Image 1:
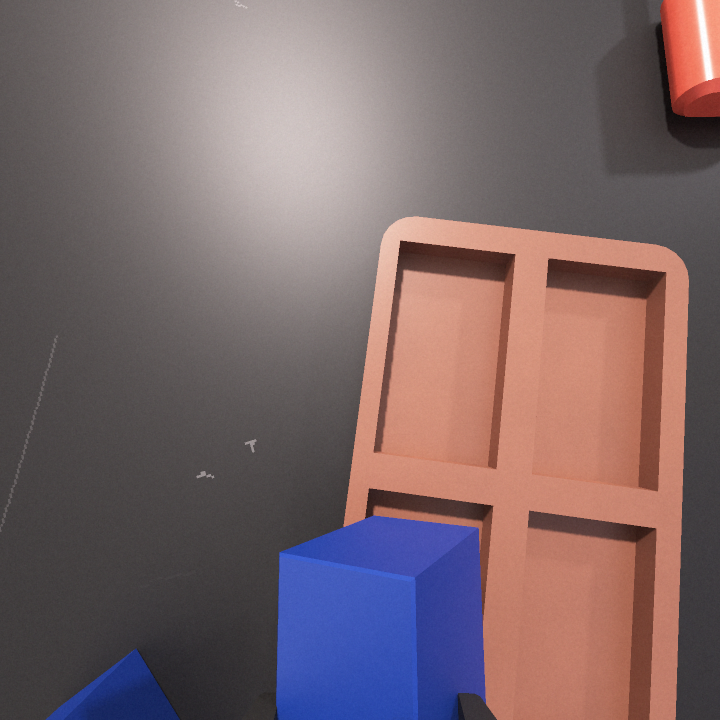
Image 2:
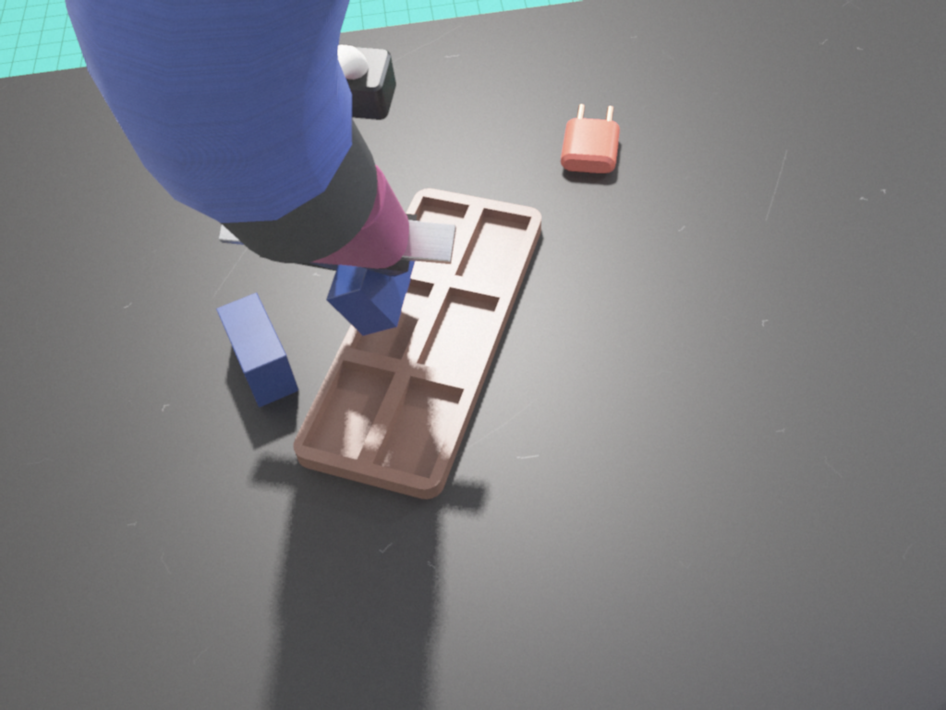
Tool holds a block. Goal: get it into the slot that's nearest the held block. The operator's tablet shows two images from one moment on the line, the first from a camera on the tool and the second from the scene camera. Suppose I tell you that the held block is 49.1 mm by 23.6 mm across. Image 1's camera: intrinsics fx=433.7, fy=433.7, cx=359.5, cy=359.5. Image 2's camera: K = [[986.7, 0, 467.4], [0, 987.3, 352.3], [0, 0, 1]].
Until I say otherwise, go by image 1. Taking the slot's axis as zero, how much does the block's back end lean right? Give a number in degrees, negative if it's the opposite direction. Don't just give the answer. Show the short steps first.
Leading end at (426, 645)
20 mm back along its center line: (382, 699)
If it were straight, that would be at (443, 710)
The difference has a component of 57.9 px left
At about 6.18 px/mm, that's 57.9 / 6.18 = 9.4 mm
Its back end leans asin(9.4 / 20) = 28° that way, so its leading end points right
Answer: -28
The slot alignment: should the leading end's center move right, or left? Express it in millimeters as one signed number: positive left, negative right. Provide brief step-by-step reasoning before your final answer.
Leading end at (426, 645), slot at (417, 618)
Gap along the axis ≈ 14.6 mm
Pushed straight in, it lands at (418, 614)
Its miss has a component of 1.5 px right
Scale that way ≈ 4.2 px/mm
Offset = 1.5 / 4.2 = 0.4 mm
Answer: 0.4
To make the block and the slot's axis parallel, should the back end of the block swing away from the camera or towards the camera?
Away
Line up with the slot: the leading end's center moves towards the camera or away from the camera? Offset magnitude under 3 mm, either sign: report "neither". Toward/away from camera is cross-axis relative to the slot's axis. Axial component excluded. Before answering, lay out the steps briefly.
Image 1: leading end at (426, 645), slot at (417, 618)
Image 2: leading end at (390, 297), slot at (393, 314)
Let g be the gap along the axis, d the offset away from image 1's camera, and s the offset to the right in image 1
s ≈ 0.4 mm
In image 1 it looks 5.1 mm out along the axis: 0.4 g + 0.92 d = 5.1
In image 2 it looks 9.8 mm out along the axis: 0.63 g - 0.77 d - 0.1 s = 9.8
Solving: g = 14.6 mm, d = -0.8 mm
Answer: neither
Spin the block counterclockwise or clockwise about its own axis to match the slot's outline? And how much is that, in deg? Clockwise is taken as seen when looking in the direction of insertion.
Clockwise, 8 degrees
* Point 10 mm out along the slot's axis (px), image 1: (423, 639)
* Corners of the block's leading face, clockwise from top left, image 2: (384, 269), (415, 259), (396, 327), (364, 335)
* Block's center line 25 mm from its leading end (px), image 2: (363, 268)
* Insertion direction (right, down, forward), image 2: [0.06, 0.59, 0.80]
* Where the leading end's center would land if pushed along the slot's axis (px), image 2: (393, 313)
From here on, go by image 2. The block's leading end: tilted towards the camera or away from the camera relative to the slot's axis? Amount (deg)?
Towards, 12 degrees
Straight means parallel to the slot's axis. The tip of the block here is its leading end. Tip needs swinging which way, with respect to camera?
Away from the camera.
